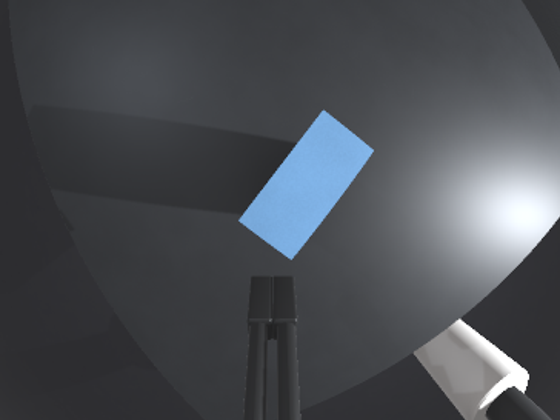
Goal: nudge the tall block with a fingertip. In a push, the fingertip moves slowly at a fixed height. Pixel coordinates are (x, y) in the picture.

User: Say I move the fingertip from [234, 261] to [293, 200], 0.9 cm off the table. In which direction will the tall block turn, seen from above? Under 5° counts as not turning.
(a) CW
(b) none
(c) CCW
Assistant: c
